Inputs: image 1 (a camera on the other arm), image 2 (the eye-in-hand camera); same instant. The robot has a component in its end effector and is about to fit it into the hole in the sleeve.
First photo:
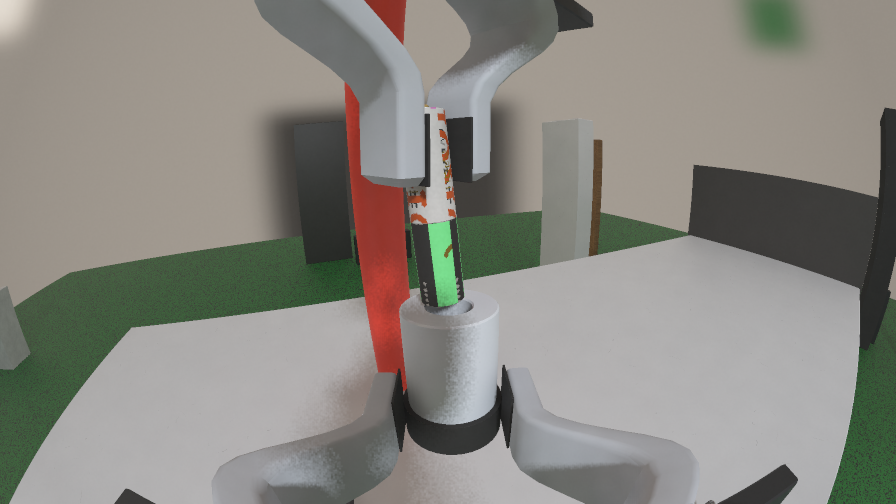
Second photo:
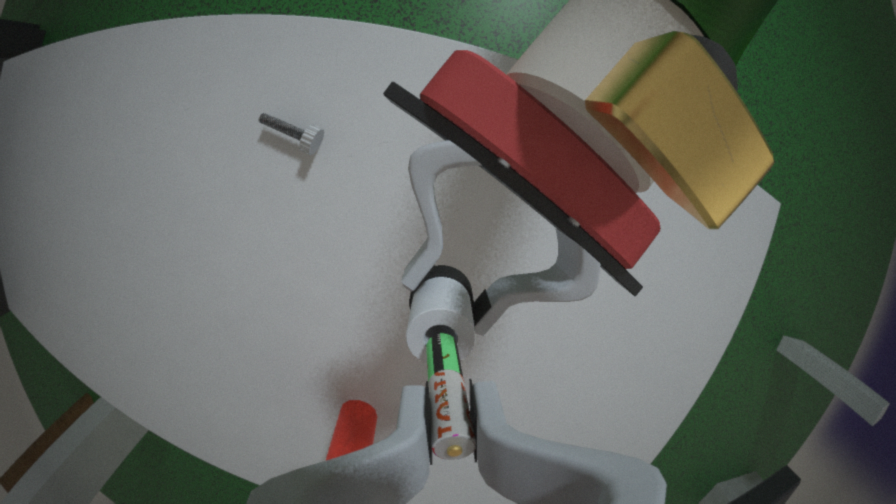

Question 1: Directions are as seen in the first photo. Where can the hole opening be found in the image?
(449,305)
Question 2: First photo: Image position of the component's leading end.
(443,298)
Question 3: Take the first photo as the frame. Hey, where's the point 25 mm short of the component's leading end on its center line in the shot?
(430,195)
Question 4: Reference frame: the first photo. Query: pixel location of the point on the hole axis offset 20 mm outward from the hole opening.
(446,222)
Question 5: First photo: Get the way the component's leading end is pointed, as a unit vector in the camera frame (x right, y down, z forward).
[0.11, 0.96, 0.26]
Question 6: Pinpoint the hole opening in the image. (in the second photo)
(440,339)
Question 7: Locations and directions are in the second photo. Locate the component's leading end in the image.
(441,345)
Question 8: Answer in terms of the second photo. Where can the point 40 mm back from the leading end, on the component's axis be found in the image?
(452,436)
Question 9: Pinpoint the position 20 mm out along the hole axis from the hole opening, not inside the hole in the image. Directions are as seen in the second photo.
(439,376)
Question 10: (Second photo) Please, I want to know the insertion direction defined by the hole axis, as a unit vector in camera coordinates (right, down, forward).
[-0.01, -0.31, 0.95]
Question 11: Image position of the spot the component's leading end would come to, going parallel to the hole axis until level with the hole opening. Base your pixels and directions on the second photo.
(441,343)
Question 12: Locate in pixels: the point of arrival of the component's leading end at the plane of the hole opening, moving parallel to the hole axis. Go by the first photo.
(443,303)
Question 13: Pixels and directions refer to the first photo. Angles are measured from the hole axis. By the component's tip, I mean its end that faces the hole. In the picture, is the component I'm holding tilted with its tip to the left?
No
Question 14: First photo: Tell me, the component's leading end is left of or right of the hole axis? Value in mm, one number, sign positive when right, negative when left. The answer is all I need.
-1.4
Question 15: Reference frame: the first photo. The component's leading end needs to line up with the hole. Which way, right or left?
Right
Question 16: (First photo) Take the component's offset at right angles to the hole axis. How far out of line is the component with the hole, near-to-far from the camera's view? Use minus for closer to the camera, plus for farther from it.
+1.3 mm
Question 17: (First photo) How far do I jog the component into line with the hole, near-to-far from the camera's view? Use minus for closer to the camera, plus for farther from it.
-1.3 mm
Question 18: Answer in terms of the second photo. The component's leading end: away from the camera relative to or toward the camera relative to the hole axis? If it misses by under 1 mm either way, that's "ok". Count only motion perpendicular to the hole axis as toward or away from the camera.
Away
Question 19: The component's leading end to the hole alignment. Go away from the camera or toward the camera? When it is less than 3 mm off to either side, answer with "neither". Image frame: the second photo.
neither
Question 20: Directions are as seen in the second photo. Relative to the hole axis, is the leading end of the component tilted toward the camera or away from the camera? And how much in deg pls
Toward, 1°
